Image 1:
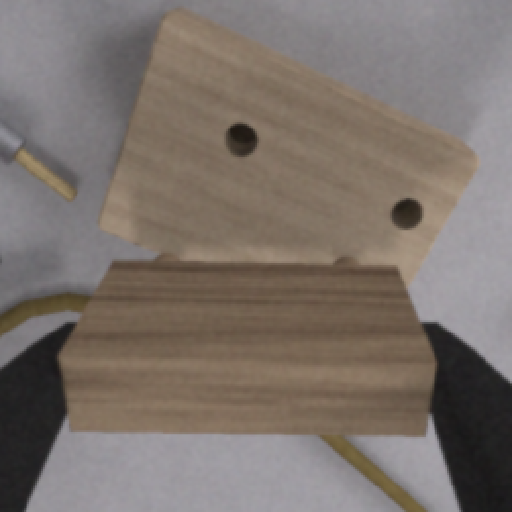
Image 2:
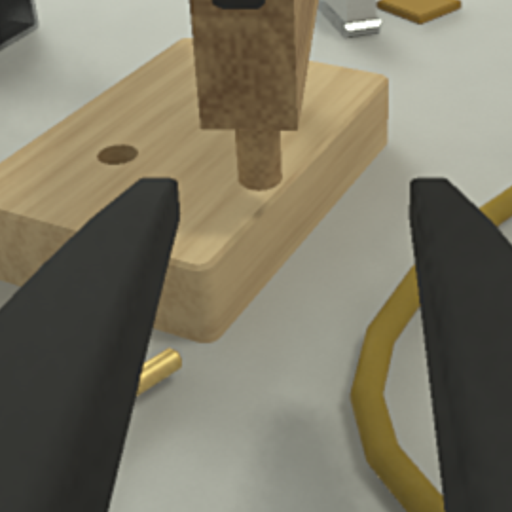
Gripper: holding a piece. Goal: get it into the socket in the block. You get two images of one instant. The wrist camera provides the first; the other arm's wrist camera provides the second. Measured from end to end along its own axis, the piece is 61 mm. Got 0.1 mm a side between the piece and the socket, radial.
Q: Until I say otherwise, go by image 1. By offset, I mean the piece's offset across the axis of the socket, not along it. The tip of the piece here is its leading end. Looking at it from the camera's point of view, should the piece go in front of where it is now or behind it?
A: front

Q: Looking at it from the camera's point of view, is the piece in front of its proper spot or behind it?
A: behind

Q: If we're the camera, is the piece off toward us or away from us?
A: away from us

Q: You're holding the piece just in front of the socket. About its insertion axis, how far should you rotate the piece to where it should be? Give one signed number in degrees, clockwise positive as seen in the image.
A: +22°

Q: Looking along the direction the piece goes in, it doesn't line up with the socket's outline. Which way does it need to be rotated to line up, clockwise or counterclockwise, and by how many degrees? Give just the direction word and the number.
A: clockwise 22

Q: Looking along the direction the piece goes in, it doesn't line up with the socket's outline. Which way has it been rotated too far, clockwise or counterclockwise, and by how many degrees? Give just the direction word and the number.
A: counterclockwise 22

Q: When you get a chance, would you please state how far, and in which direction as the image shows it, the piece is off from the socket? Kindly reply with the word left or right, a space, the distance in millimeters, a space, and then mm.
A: left 18.6 mm
